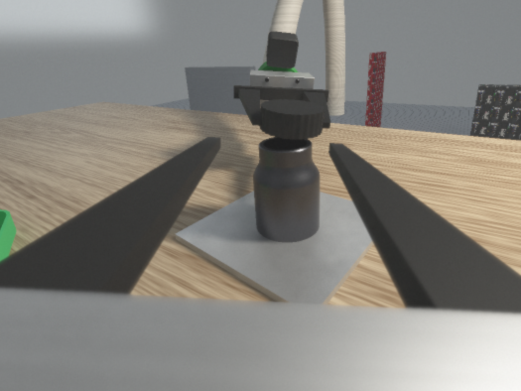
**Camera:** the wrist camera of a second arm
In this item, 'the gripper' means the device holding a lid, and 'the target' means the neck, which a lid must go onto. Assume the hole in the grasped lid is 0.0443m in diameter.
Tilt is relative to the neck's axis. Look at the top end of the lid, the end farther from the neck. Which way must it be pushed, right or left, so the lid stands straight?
Left
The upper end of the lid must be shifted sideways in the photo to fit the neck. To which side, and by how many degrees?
Left, 5.8°
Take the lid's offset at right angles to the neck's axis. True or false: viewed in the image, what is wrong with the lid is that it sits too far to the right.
True
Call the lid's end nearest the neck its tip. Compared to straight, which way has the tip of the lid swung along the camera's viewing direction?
Away from the camera
